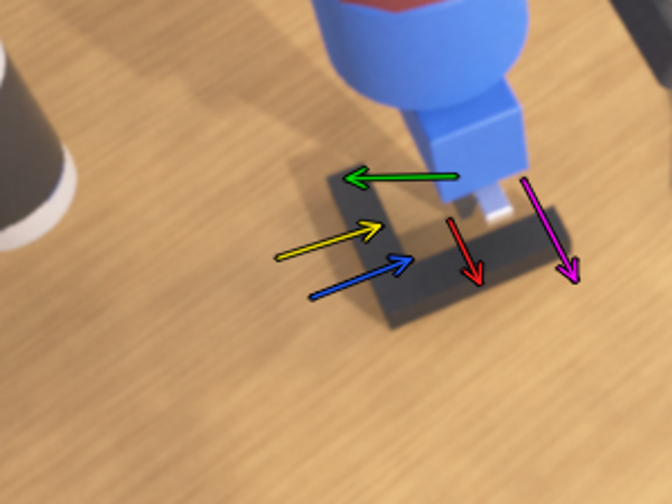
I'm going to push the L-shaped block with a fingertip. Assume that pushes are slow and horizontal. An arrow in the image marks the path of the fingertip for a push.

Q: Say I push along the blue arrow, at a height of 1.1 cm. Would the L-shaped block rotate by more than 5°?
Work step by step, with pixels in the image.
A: The push goes from [311, 297] to [409, 259].
In the image, it goes mostly right.
The center of mass is at [431, 251].
The push's line passes through the center of mass.
Pushing right, through the center of mass, slides it with almost no turn.
Answer: No
